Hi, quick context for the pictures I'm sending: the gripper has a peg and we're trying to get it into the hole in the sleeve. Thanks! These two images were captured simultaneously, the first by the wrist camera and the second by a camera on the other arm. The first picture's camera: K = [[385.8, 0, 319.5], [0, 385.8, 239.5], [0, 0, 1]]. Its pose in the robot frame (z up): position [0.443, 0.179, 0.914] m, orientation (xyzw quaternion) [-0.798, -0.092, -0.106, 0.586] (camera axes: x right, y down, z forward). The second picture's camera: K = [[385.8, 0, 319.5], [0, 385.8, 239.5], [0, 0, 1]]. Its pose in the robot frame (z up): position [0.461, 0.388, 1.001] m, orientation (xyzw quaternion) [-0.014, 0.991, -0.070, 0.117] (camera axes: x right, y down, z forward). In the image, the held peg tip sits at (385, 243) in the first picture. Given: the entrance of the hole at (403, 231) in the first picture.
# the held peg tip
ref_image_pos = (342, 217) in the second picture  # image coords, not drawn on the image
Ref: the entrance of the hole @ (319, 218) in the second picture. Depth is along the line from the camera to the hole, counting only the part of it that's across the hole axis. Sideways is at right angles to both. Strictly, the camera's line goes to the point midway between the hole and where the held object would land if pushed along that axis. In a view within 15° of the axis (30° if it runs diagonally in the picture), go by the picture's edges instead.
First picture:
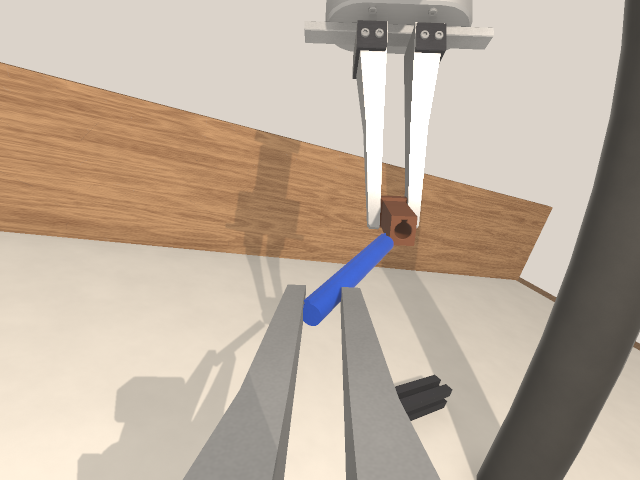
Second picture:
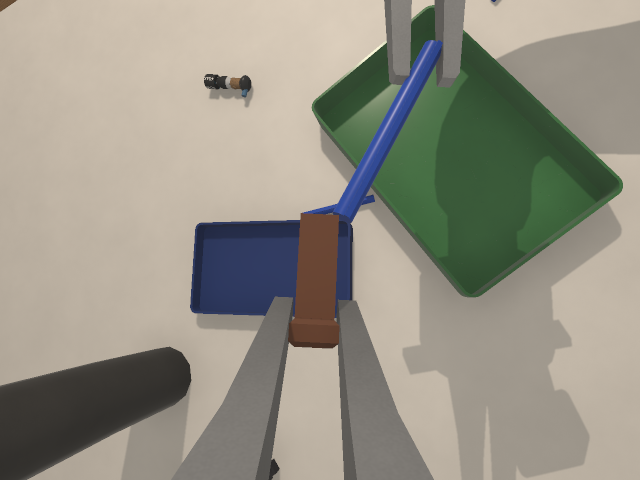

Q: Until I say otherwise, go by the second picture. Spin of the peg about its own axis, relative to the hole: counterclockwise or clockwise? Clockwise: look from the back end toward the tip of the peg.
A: counterclockwise
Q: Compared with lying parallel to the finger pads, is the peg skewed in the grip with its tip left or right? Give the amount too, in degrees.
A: left, 25°
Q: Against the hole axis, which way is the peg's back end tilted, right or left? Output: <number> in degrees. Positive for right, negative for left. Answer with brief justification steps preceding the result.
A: Tip at (342, 217)
50 mm back along its center line: (402, 105)
If it were straight, that would be at (347, 89)
The difference has a component of 55.9 px right
At about 2.62 px/mm, that's 55.9 / 2.62 = 21.3 mm
Its back end leans asin(21.3 / 50) = 25° that way, so its tip points left
So: 25
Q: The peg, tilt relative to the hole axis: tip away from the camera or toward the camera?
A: toward
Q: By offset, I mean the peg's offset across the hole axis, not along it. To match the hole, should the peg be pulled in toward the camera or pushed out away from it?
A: Pulled in
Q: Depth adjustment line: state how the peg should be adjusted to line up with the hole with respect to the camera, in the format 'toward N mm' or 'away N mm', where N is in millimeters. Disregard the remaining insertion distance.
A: toward 6.3 mm
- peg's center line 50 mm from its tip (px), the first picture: (345, 281)
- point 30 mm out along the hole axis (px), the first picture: (415, 252)
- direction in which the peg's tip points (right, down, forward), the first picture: [0.45, -0.29, 0.84]
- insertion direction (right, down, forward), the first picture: [0.03, -0.32, 0.95]
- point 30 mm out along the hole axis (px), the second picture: (323, 136)
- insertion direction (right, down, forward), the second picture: [-0.05, 0.99, -0.16]
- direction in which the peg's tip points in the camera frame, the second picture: [-0.47, 0.87, -0.16]
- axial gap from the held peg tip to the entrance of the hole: 2.2 mm
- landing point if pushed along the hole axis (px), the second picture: (341, 223)
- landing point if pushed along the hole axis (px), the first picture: (385, 241)
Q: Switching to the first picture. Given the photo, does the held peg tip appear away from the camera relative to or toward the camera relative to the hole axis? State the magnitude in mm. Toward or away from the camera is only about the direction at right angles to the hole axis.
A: away, 1.1 mm
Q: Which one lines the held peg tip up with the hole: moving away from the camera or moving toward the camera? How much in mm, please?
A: toward, 1.1 mm
